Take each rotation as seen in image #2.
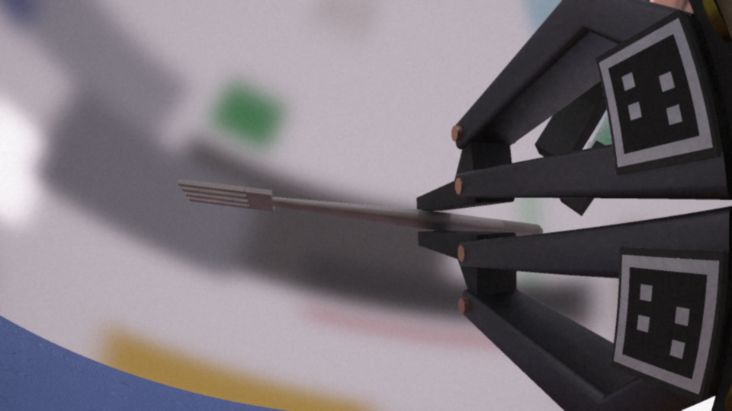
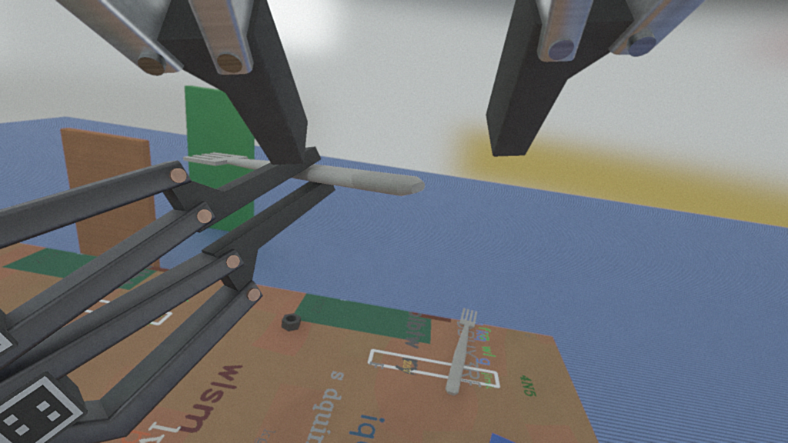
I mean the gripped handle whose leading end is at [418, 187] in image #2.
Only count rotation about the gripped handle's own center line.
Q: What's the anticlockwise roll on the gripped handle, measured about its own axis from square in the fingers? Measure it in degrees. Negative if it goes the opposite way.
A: -18
